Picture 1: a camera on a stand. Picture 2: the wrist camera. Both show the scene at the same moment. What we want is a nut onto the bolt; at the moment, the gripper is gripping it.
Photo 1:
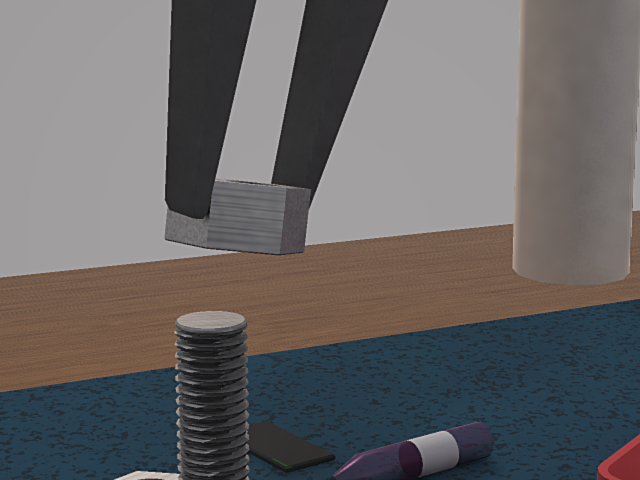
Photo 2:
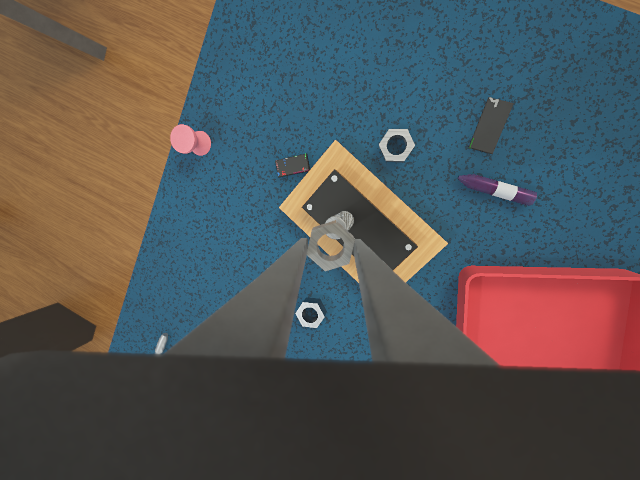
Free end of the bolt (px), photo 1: (210, 319)
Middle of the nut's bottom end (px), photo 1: (234, 246)
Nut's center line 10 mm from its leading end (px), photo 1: (239, 199)
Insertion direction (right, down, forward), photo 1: [0.00, 0.98, 0.20]
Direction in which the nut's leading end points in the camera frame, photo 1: [-0.11, 0.99, 0.06]
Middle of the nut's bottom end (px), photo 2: (330, 242)
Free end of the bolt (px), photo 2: (334, 228)
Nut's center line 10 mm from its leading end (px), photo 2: (330, 246)
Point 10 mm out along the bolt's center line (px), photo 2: (332, 230)
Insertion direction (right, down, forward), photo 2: [0.21, -0.17, 0.96]
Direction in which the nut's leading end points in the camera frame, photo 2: [0.04, -0.18, 0.98]
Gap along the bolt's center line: 16.8 mm
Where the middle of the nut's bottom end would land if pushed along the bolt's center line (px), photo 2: (334, 238)
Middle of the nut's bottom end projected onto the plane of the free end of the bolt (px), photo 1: (236, 324)

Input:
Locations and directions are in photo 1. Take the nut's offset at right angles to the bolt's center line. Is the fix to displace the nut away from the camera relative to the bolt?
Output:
Yes

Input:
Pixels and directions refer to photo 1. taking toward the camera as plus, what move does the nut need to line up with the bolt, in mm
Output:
-4.6 mm

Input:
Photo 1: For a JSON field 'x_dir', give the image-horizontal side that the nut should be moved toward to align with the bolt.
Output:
left

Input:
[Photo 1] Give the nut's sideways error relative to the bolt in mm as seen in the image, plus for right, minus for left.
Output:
+5.3 mm

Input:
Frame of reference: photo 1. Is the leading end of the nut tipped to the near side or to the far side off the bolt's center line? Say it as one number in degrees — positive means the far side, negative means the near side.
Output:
-7

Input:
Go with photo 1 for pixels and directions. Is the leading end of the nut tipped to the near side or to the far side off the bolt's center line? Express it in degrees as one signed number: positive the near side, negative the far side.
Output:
7

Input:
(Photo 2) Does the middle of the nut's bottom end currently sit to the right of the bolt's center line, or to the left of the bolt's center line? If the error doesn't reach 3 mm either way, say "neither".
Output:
neither
